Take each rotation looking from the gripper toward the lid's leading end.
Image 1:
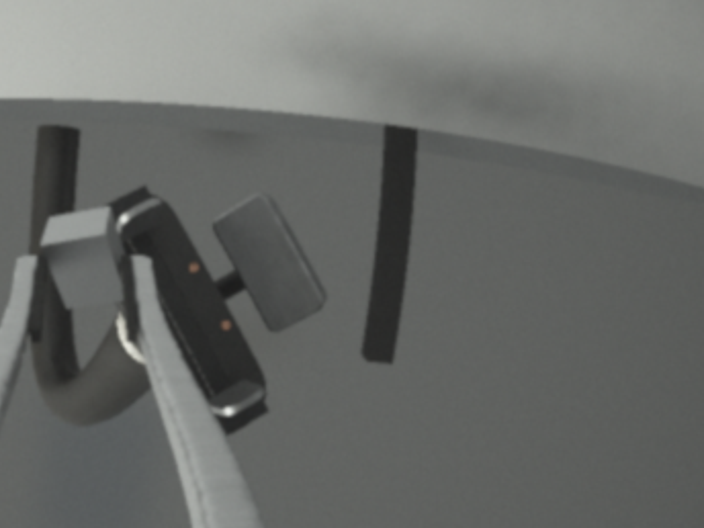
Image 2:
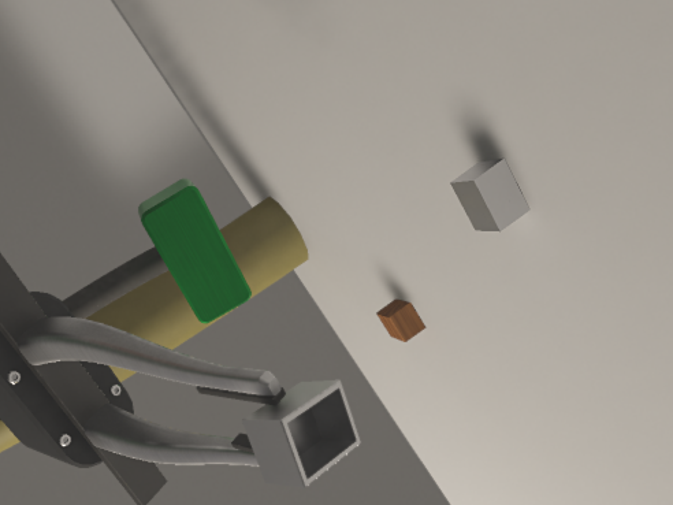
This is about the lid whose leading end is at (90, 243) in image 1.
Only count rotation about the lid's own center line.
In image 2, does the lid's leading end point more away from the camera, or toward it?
Toward

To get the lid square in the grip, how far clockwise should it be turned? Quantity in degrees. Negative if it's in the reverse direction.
+17
